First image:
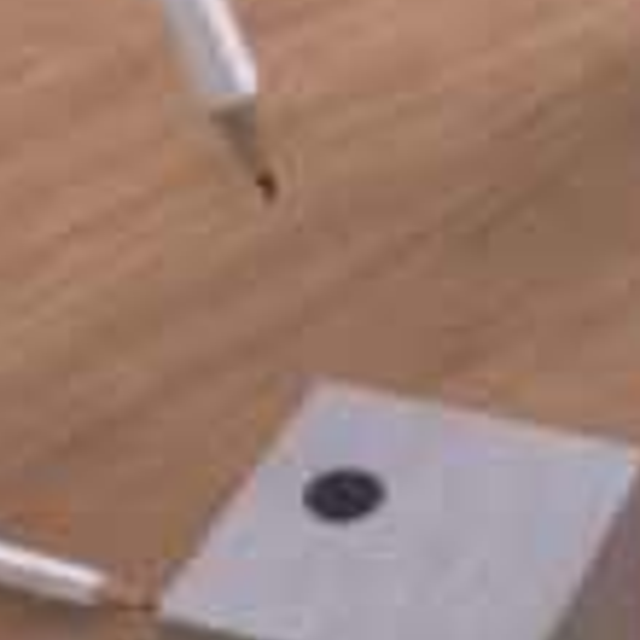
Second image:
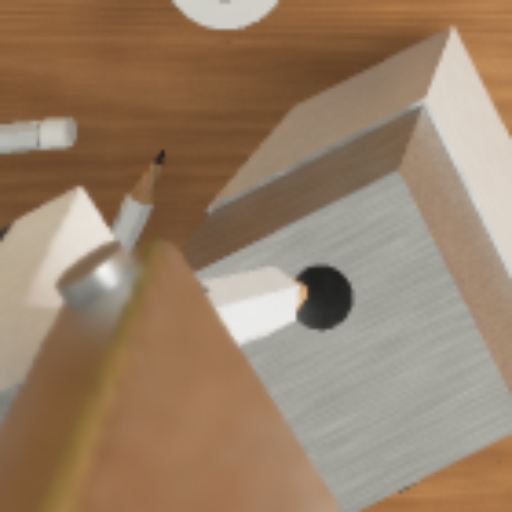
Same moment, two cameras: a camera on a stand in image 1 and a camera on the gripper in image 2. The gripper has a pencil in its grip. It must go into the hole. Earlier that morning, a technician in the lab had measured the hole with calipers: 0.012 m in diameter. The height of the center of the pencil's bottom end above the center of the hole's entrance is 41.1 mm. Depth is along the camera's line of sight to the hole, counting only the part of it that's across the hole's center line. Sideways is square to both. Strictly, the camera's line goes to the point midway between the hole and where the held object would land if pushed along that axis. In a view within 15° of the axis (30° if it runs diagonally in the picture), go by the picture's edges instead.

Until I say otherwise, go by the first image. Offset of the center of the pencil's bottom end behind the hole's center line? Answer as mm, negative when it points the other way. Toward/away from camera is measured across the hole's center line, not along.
16.2

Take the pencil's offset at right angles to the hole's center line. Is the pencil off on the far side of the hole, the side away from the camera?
Yes

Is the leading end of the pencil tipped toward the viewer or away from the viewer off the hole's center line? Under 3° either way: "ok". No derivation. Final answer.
toward

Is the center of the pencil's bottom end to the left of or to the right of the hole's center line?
left

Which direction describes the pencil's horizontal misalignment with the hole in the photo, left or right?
Left

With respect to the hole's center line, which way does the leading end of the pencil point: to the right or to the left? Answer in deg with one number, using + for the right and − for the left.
16

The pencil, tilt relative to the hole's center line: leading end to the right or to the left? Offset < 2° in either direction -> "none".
right
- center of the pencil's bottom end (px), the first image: (272, 197)
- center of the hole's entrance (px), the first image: (344, 495)
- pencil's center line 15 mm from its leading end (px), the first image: (232, 104)
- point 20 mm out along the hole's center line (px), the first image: (332, 384)
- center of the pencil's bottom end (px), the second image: (307, 290)
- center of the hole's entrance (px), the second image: (320, 297)
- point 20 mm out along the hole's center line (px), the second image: (301, 341)
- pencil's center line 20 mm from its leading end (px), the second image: (261, 302)
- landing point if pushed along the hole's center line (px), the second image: (346, 208)
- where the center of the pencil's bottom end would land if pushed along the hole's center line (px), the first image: (298, 429)
